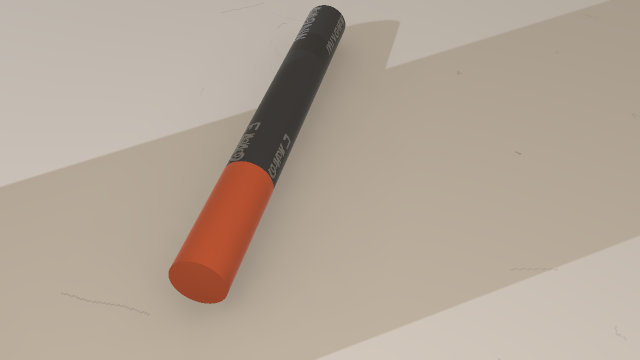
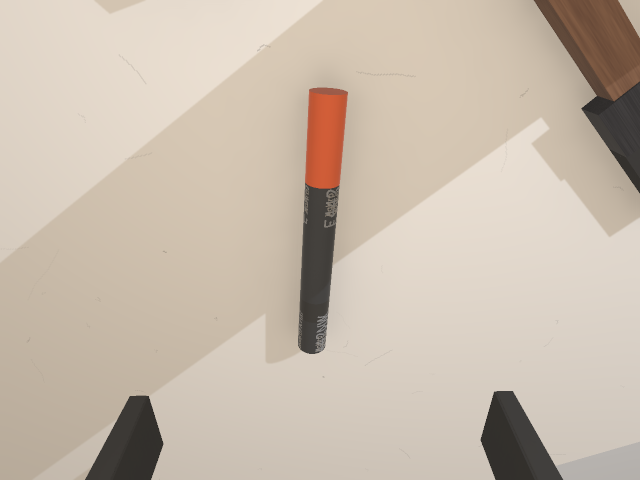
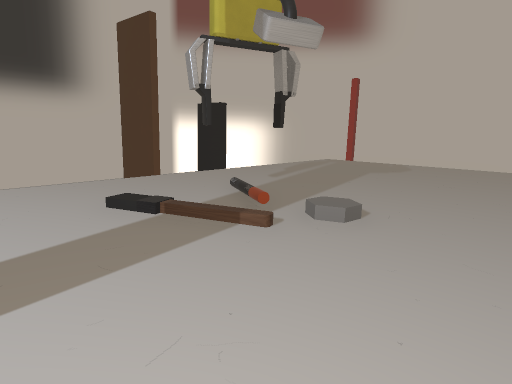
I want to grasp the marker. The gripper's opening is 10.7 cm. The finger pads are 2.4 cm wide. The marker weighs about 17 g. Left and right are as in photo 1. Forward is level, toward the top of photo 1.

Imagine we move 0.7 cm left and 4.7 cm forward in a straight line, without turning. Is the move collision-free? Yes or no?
Yes
